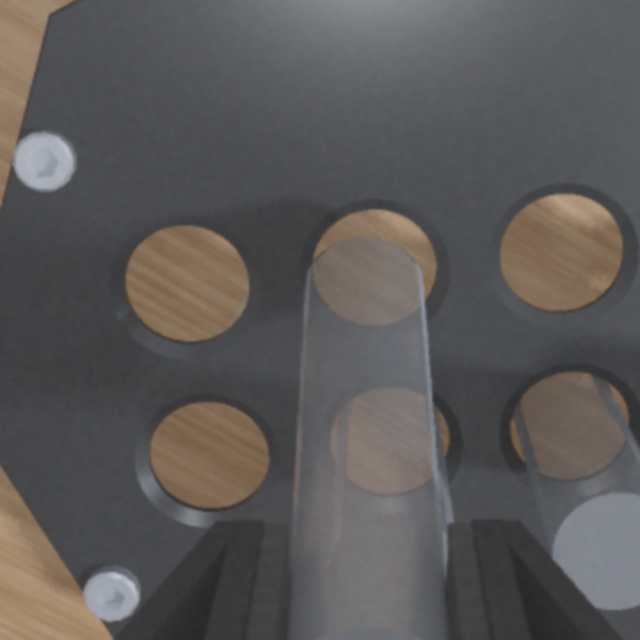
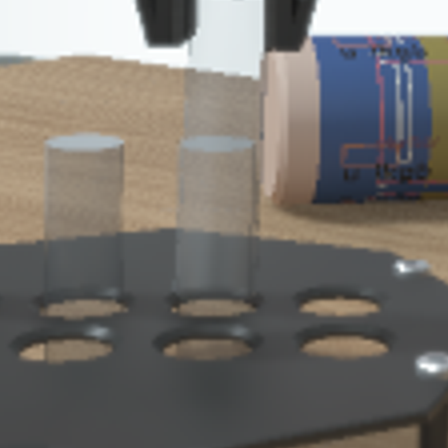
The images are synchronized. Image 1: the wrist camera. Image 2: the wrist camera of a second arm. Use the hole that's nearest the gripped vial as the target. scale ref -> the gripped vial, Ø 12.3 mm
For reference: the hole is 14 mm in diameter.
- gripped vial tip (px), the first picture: [364, 279]
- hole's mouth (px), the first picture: [374, 272]
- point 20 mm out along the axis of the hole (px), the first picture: [375, 335]
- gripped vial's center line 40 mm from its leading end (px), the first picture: [367, 584]
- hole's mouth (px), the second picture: [208, 341]
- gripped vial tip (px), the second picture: [215, 298]
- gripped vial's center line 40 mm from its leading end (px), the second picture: [227, 43]
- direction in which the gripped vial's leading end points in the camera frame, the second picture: [-0.01, 0.98, -0.19]
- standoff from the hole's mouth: 7.4 mm
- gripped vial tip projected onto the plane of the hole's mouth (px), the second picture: [214, 344]
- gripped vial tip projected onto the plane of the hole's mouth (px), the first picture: [364, 259]
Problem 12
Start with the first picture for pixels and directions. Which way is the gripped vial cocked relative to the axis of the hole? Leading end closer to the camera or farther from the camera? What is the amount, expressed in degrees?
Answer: closer, 19 deg
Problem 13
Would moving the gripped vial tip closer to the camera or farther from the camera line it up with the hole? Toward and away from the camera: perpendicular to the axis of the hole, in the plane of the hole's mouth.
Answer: farther
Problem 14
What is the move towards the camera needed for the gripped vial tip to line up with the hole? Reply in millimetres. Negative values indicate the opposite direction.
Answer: -1.5
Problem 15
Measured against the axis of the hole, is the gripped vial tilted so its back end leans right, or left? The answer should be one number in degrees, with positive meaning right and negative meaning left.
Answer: 0
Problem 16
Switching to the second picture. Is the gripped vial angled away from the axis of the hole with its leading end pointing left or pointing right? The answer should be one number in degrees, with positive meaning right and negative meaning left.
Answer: -2
